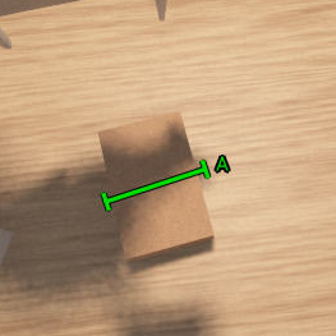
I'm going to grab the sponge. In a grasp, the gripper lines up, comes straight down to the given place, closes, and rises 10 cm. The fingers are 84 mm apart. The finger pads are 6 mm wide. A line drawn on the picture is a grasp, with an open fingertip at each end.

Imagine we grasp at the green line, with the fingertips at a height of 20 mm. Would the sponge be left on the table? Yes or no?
No
